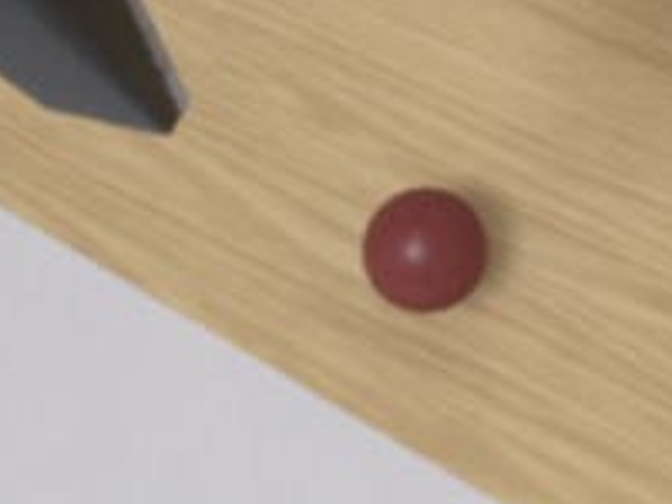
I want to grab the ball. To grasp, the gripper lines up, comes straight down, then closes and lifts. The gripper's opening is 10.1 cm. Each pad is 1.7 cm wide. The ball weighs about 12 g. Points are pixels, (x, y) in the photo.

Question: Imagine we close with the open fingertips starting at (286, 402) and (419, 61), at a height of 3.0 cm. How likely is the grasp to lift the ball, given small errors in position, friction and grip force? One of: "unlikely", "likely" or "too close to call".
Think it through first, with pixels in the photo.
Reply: Way in: clear.
The fingers overlap it by 0.1 cm from their tips.
They meet a corner or a slope.
That's too steep for friction to hold.
Answer: unlikely
